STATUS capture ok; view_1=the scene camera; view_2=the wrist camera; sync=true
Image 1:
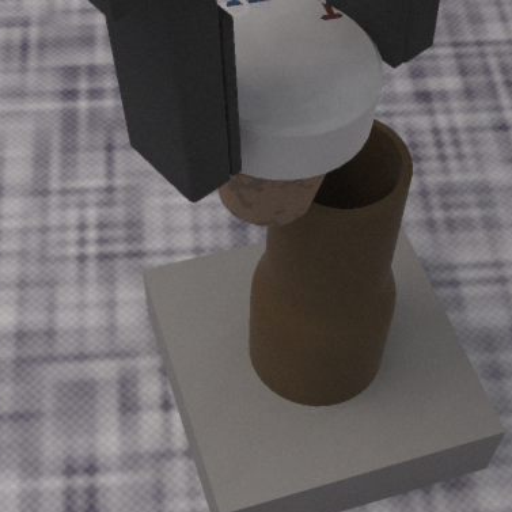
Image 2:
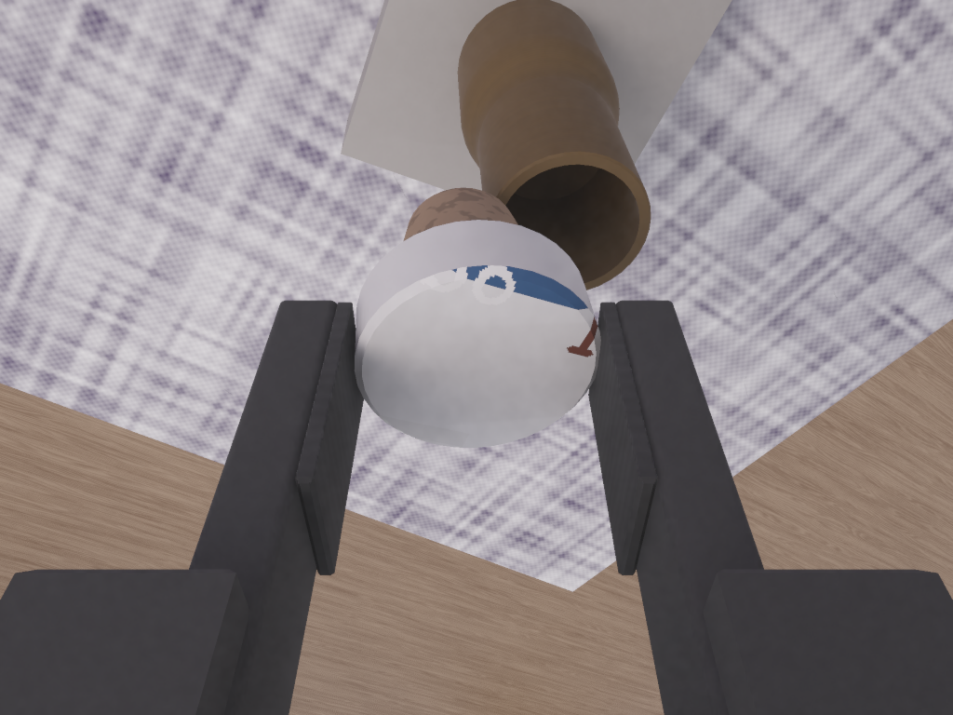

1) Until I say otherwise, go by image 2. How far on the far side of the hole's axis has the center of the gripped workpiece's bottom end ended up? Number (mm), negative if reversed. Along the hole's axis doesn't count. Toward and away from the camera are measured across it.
-4.8
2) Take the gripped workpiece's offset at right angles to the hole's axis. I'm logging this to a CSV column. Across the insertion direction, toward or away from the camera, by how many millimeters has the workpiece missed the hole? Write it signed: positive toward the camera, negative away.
4.8
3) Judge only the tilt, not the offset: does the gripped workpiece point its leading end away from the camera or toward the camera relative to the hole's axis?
Toward
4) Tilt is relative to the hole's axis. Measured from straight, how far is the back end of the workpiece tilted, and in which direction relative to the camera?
2°, away from the camera
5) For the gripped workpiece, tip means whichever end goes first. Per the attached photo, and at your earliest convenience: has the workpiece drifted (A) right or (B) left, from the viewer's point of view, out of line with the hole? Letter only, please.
B
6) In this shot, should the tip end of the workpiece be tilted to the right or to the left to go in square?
It should be tilted to the right.
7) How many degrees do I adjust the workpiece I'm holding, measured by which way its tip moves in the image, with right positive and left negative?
3°
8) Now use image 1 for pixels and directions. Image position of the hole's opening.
(341, 161)
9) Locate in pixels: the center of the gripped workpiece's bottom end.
(265, 189)
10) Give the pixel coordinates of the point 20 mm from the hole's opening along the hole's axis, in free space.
(352, 86)
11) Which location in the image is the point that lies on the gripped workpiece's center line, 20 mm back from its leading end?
(275, 112)
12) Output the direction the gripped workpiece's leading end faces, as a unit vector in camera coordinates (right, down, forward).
[-0.07, 0.55, 0.83]
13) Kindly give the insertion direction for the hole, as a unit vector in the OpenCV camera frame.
[-0.02, 0.54, 0.84]
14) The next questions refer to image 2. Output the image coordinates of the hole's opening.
(568, 229)
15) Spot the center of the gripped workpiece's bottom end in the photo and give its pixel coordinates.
(461, 236)
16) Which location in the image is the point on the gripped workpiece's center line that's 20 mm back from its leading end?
(471, 312)
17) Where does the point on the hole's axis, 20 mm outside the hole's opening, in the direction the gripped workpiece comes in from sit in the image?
(587, 299)
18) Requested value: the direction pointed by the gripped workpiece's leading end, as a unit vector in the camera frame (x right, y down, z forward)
[-0.09, -0.68, 0.73]
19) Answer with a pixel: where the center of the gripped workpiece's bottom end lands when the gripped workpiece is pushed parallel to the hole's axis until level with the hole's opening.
(460, 223)
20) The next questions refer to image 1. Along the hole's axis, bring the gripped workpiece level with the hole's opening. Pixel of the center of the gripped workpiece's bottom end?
(265, 202)
